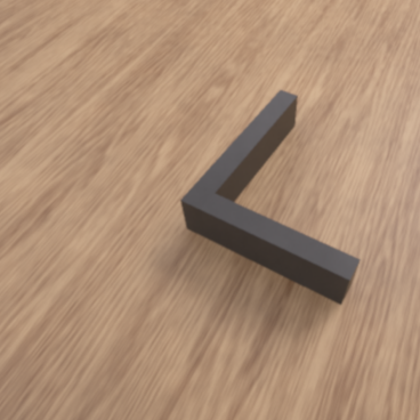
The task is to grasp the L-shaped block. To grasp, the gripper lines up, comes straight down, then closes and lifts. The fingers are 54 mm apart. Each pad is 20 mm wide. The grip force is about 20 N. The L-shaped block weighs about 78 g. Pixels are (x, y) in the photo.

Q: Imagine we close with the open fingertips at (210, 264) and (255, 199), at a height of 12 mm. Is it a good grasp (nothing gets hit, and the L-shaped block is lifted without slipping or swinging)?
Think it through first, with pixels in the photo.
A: Way in: clear.
The fingers overlap it by 16 mm from their tips.
Width at the pads: 14 mm
Once gripped, the pads press on it head-on.
Weight: about 78 g
Center of mass: (257, 192), 31 mm horizontally from the middle of where it's gripped
The pads can hold that.
Answer: Yes.
